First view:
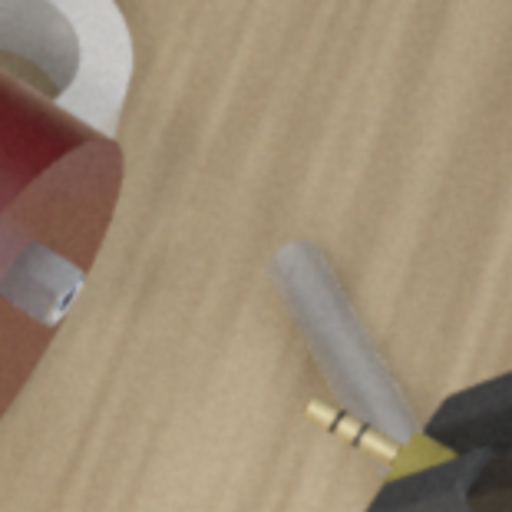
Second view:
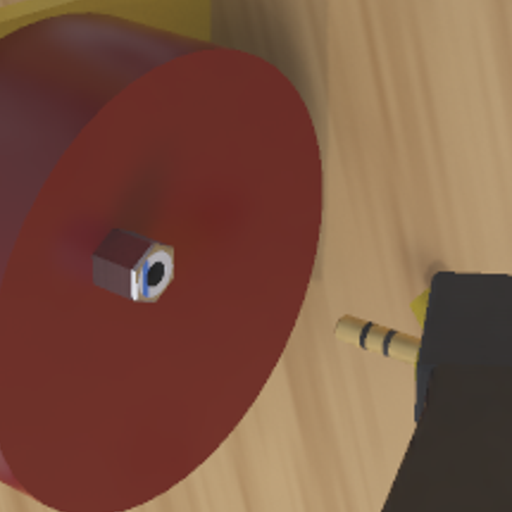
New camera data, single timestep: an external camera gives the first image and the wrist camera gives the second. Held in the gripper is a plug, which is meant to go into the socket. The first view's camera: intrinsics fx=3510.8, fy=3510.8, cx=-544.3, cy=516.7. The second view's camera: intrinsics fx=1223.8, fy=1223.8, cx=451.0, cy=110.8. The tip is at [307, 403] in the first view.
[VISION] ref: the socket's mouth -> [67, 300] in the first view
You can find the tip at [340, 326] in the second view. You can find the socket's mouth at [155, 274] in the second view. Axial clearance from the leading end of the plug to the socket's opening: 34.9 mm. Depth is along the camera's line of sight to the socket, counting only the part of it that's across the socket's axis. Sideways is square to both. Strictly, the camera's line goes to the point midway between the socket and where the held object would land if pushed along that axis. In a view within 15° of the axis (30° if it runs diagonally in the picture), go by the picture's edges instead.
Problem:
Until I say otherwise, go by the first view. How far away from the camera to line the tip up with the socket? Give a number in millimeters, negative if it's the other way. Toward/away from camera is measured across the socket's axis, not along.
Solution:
-0.5

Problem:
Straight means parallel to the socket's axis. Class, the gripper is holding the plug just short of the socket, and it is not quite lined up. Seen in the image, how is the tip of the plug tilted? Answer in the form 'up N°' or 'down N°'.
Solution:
down 3°
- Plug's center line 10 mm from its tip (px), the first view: [373, 442]
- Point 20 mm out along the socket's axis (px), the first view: [188, 380]
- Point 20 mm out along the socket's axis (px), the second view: [263, 316]
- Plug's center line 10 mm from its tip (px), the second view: [404, 347]
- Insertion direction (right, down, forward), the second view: [-0.86, -0.24, 0.45]
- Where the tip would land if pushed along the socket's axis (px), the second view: [141, 249]
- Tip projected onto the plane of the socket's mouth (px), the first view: [92, 264]
